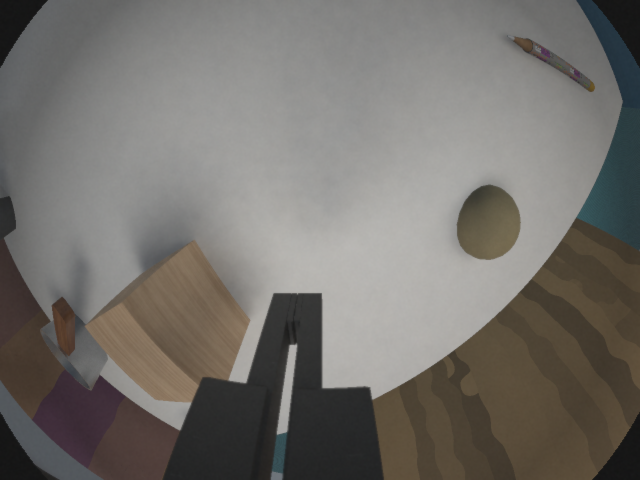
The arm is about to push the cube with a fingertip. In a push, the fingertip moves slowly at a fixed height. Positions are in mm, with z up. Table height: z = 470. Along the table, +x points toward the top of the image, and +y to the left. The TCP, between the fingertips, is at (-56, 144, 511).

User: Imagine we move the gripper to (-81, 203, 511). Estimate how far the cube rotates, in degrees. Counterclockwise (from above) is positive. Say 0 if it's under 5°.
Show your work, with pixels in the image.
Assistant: The push goes from (298, 304) to (186, 334).
In the image, it goes mostly left.
The center of mass is at (167, 326). Projected to the push's height, it's at (160, 336).
The push's line passes through the center of mass.
Pushing left, through the center of mass, slides it with almost no turn.
Answer: 0

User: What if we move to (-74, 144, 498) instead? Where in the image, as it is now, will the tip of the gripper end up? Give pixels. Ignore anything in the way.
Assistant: (303, 317)

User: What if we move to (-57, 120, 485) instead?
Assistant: (351, 273)
